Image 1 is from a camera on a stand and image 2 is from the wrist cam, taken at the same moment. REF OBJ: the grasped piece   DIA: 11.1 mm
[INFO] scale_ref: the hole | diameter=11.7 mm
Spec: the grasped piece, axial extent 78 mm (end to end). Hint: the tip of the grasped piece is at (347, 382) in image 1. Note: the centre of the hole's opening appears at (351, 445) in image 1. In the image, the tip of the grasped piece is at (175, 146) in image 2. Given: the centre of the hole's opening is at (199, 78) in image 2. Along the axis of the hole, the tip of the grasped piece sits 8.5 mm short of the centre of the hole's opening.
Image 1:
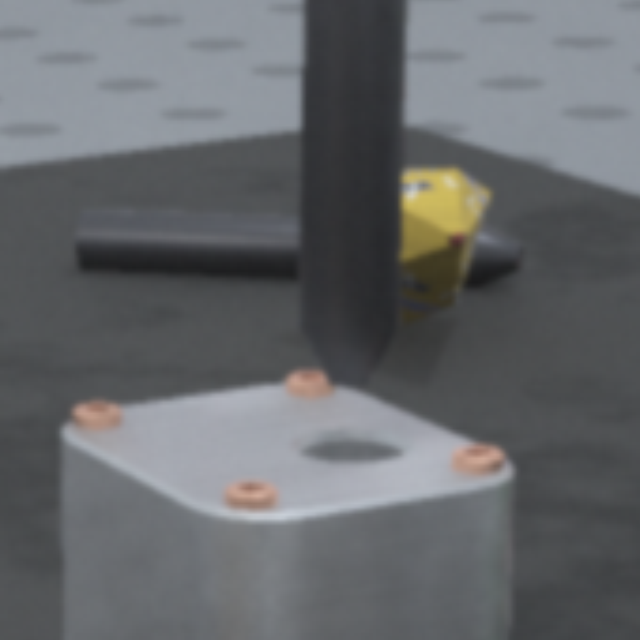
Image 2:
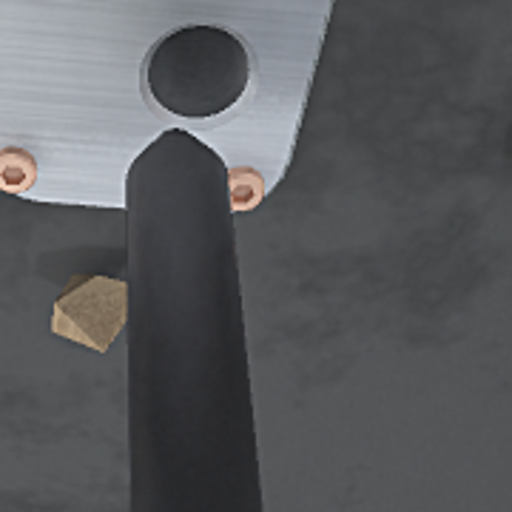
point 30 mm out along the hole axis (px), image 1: (357, 186)
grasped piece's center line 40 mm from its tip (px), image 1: (354, 26)
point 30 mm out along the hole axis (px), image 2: (213, 253)
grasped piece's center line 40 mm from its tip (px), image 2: (190, 416)
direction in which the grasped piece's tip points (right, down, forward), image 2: [0.00, -0.79, 0.61]
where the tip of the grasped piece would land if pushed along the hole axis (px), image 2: (172, 101)
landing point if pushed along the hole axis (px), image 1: (346, 455)
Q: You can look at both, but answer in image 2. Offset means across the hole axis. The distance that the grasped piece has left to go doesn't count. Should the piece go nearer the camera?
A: Yes
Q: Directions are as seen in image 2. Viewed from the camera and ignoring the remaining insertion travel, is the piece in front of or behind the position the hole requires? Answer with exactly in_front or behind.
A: behind
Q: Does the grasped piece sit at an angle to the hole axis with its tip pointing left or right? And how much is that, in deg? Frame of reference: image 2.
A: 0.0°
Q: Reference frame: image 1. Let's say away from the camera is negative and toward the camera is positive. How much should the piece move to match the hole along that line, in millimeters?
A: -4 mm
